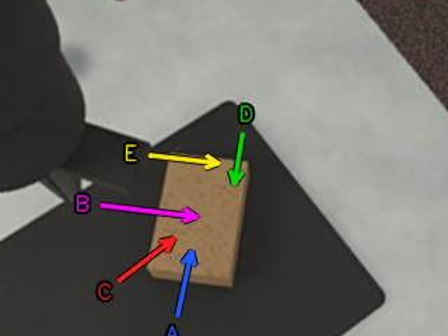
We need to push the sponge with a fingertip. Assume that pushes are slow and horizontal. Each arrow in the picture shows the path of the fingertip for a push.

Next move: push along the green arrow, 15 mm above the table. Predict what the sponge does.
It slides, and turns clockwise by about 10° (seen from above).
